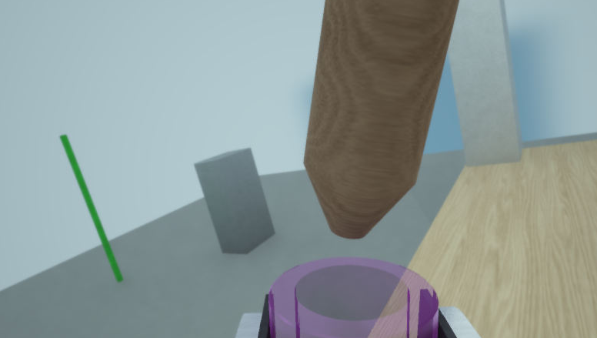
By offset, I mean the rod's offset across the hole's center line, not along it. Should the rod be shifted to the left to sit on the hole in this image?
No

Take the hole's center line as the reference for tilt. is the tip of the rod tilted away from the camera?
yes

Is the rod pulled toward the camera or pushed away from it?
pushed

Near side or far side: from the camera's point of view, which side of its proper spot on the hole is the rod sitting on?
Far side

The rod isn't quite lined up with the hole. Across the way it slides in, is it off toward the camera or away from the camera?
away

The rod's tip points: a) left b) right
a

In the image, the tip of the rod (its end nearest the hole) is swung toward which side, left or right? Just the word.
left
